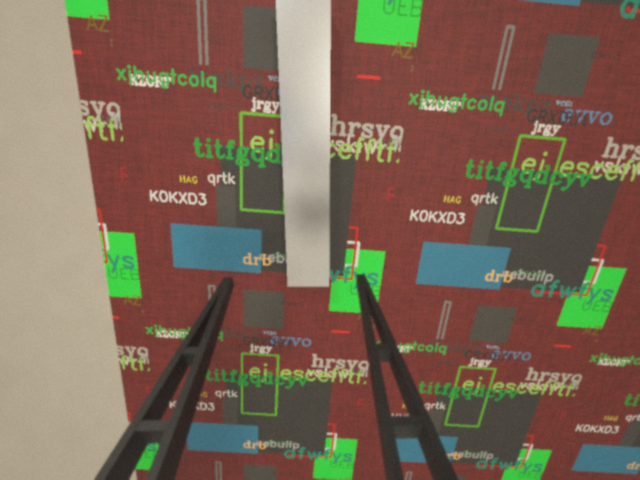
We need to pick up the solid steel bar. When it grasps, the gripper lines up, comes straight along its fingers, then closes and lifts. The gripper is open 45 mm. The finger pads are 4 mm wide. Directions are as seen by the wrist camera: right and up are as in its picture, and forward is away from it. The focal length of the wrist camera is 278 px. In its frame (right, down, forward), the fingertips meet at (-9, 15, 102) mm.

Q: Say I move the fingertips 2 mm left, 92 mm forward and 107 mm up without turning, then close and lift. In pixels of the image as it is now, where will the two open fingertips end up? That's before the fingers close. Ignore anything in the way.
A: (271, 107) and (336, 105)

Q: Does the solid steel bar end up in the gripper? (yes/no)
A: no

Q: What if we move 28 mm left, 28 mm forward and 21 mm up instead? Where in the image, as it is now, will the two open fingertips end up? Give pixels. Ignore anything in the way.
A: (192, 226) and (288, 224)

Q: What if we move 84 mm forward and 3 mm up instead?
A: (272, 258) and (339, 256)
